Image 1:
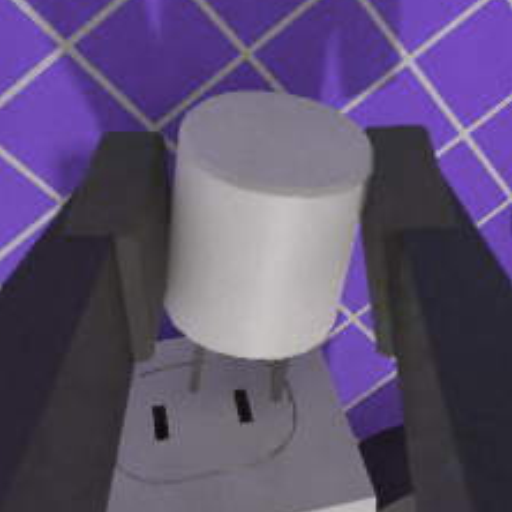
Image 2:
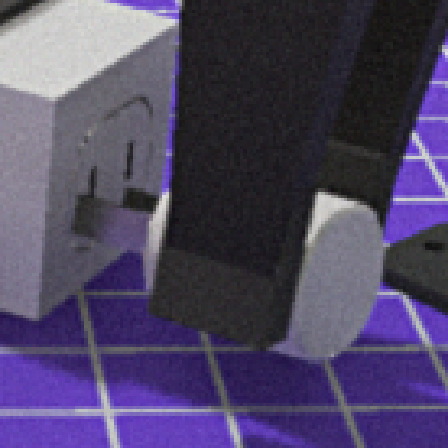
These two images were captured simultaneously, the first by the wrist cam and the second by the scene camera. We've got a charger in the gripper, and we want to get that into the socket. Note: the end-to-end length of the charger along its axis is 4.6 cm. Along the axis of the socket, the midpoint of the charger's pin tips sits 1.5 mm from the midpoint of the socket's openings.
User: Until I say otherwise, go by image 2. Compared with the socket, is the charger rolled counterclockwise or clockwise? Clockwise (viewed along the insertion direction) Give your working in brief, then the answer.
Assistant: Across its tip, its midline runs from (97, 227) to (103, 189)
Matched to the socket, that would run from (99, 226) to (100, 190)
So it's rolled about 13° clockwise
Answer: Clockwise
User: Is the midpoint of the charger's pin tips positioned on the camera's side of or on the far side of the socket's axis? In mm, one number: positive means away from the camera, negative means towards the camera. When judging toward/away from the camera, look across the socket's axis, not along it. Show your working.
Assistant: Image 2: tip at (100, 208), socket at (111, 173)
Image 1: tip at (235, 382), socket at (202, 414)
Let g be the gap along the axis, d the offset away from image 2's camera, and s the offset downward in image 2
s ≈ 5.9 mm
In image 2 it looks -0.1 mm out along the axis: 0.92 g + 0.4 d = -0.1
In image 1 it looks 5.7 mm across the axis (right is positive): -0.9 d + 0.43 s = 5.7
Solving: g = 1.4 mm, d = -3.5 mm
Answer: -3.5
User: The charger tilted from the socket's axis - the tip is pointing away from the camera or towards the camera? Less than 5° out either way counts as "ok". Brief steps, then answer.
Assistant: If it were straight, the charger would be seen about 66° from end-on
It's seen about 56° from end-on
Its tail end leans 66 - 56 = 10° towards the camera, so its tip points away from the camera
Answer: Away
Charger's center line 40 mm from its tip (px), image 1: (272, 175)
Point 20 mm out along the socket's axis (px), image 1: (190, 313)
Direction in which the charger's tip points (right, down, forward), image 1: [-0.16, 0.85, 0.51]
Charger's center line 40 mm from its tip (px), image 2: (307, 273)
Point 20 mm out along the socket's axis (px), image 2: (221, 206)
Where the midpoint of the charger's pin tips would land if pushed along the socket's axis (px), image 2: (91, 205)
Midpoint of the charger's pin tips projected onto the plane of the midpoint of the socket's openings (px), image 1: (235, 389)
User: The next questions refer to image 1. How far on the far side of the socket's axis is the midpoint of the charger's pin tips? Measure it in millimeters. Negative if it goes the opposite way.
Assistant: +4.0
